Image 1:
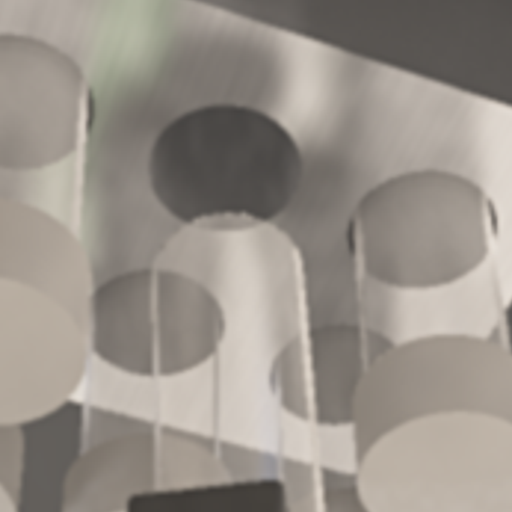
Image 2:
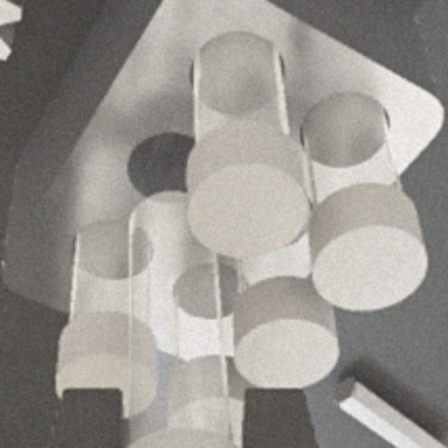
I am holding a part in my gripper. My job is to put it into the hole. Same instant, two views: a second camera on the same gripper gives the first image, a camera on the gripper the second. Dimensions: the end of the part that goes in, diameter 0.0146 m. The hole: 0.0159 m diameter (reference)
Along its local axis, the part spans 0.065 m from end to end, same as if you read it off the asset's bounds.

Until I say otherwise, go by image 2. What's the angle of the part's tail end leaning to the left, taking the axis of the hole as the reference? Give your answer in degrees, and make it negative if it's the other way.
-1

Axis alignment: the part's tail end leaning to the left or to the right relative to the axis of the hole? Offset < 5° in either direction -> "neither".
neither

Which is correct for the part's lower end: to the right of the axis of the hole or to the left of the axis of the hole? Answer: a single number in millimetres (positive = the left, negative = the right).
0

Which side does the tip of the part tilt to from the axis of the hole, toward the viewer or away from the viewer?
away

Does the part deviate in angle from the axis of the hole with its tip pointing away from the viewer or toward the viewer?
away
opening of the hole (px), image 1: [225, 170]
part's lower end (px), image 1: [226, 266]
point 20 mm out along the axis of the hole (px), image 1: [226, 299]
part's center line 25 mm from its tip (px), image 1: [237, 454]
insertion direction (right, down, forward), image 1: [-0.01, -0.78, 0.62]
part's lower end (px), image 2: [171, 222]
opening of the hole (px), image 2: [170, 169]
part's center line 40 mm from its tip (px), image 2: [178, 392]
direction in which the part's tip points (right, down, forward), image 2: [-0.03, -0.75, 0.66]
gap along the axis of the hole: 15 mm
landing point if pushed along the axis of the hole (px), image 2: [171, 168]
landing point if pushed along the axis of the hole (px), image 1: [226, 171]
